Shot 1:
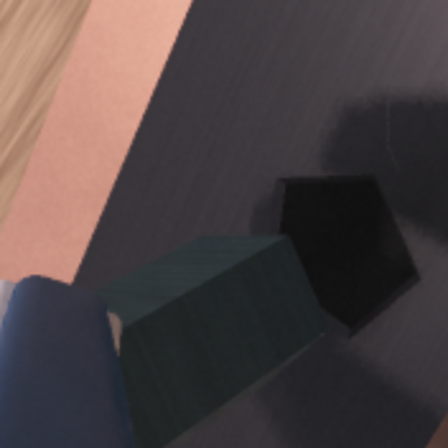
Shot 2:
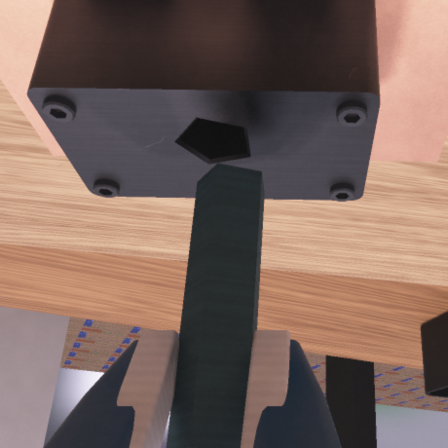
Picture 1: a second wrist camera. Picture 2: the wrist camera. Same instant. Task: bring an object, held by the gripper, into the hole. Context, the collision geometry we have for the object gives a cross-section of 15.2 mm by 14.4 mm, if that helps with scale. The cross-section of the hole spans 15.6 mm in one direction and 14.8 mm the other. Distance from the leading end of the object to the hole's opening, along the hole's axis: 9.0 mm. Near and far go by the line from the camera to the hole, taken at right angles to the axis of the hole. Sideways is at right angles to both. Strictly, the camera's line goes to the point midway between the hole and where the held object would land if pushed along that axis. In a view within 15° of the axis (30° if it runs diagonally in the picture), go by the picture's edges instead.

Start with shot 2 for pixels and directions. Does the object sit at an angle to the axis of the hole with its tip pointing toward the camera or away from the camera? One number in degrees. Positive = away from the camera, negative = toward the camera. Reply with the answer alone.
0

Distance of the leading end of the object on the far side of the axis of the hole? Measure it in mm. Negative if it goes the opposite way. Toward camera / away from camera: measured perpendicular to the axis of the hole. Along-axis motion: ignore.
1.3

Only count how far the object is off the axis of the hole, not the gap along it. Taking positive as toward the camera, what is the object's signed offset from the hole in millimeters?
-1.3 mm

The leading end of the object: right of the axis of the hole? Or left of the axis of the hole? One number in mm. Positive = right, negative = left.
4.7

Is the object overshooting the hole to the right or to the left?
right

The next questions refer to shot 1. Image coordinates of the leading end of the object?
[254, 302]

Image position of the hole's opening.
[335, 250]

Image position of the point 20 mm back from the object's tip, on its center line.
[134, 376]

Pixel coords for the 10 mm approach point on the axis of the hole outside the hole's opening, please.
[286, 281]

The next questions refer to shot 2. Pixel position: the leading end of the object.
[233, 182]

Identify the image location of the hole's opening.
[215, 142]

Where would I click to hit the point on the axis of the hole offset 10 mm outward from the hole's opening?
[211, 181]

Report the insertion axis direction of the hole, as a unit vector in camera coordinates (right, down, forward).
[0.02, -0.90, 0.43]

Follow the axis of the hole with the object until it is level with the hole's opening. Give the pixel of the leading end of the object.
[236, 148]

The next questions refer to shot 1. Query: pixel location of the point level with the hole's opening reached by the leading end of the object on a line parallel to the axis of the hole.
[299, 274]

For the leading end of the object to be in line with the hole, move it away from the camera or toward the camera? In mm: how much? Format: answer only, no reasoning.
Toward, 4.9 mm

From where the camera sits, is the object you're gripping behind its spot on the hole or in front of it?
Behind
